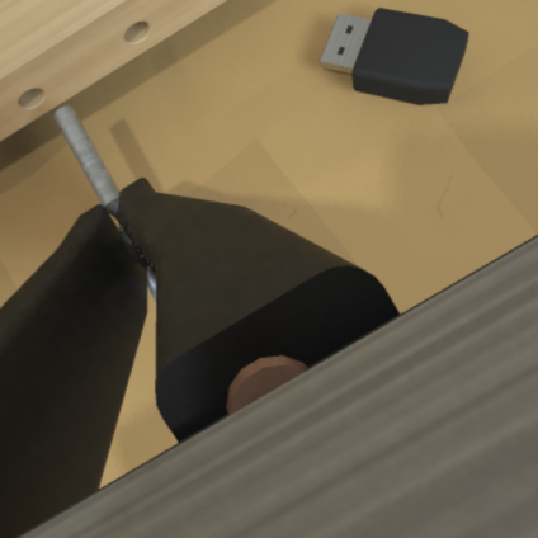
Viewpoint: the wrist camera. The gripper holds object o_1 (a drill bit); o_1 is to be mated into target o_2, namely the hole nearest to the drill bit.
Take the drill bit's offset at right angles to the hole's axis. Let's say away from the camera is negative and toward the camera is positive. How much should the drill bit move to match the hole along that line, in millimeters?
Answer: -3.8 mm
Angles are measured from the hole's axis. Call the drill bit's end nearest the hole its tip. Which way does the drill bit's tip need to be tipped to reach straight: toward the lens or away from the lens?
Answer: Away from the lens, by 6°.
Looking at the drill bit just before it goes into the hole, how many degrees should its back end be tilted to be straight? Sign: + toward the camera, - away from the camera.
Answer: +6°
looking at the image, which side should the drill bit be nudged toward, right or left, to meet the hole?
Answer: left
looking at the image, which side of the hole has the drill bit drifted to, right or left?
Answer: right
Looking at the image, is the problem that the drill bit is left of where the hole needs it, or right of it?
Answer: It's right of it.
